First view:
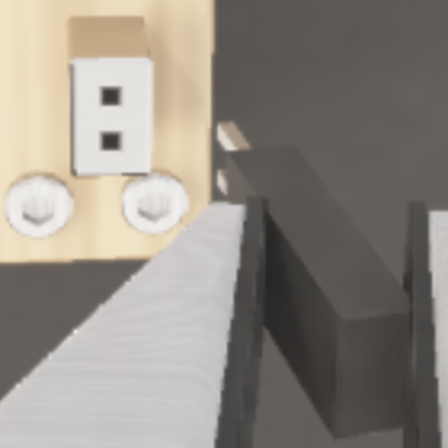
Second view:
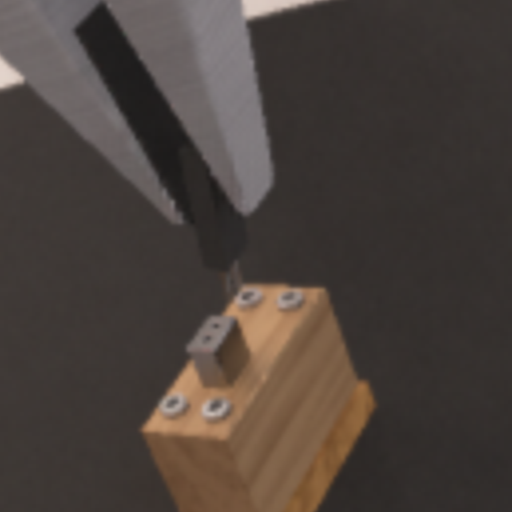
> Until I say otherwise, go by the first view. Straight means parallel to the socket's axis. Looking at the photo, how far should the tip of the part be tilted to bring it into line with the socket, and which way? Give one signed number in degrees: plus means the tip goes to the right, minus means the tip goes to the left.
10°
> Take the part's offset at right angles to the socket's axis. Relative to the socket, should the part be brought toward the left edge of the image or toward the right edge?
It should be brought toward the left edge.
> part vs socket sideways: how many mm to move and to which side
7.5 mm, left
